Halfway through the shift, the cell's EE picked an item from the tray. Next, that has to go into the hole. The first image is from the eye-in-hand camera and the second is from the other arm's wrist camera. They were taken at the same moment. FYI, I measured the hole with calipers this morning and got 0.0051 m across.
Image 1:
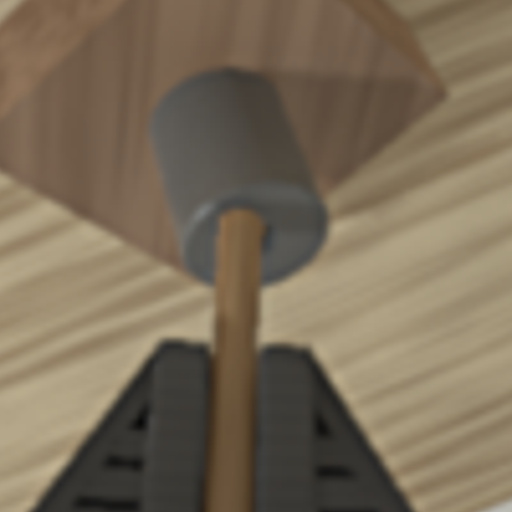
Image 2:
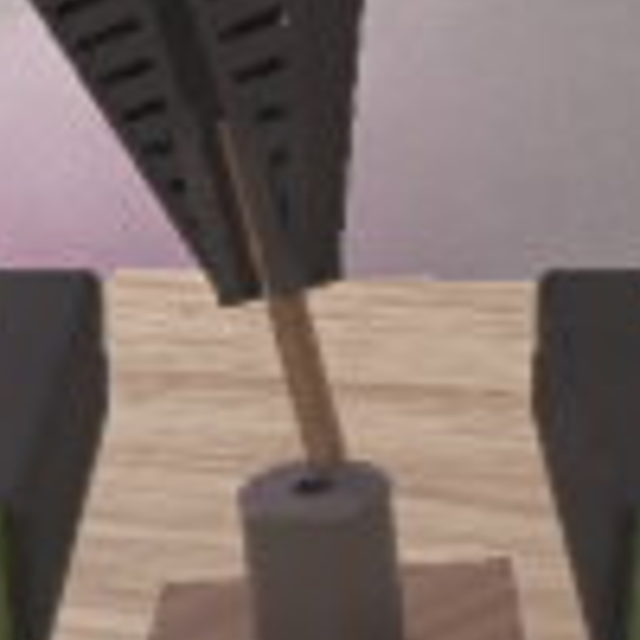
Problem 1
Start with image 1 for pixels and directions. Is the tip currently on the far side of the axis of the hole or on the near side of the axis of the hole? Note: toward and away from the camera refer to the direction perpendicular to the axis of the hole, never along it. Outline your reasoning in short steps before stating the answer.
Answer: Image 1: tip at (241, 220), hole at (257, 241)
Image 2: tip at (328, 463), hole at (314, 486)
Let g be the gap along the axis, d the offset away from image 1's camera, and s the offset to the right in image 1
s ≈ -1.0 mm
In image 1 it looks -2.8 mm out along the axis: 0.75 g + 0.66 d = -2.8
In image 2 it looks 2.4 mm out along the axis: 0.92 g - 0.32 d - 0.21 s = 2.4
Solving: g = 0.6 mm, d = -5.0 mm
Final answer: Near side
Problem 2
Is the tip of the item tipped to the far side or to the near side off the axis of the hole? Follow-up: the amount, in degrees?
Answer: Far side, 6°
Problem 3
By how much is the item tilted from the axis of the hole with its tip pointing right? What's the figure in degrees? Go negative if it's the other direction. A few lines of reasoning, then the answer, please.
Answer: Tip at (241, 220)
30 mm back along its center line: (231, 443)
If it were straight, that would be at (317, 443)
The difference has a component of 80.1 px left
At about 10.8 px/mm, that's 80.1 / 10.8 = 7.4 mm
Its back end leans asin(7.4 / 30) = 14° that way, so its tip points right
Final answer: 14
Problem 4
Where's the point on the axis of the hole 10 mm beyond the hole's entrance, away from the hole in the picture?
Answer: (280, 307)
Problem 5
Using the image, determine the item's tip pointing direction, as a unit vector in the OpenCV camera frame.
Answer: [-0.01, -0.64, 0.77]
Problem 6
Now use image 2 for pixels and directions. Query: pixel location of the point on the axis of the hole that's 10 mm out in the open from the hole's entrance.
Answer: (305, 402)
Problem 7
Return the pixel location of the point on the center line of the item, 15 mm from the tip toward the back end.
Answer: (295, 337)
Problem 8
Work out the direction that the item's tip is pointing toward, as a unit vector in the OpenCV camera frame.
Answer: [0.25, 0.96, 0.11]
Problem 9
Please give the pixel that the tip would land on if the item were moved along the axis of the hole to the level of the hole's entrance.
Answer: (329, 469)
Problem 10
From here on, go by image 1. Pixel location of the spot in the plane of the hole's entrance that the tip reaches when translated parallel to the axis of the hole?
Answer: (240, 216)
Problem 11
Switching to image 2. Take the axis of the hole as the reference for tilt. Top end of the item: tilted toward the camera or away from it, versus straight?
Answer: Away
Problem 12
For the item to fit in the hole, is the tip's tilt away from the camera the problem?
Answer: No
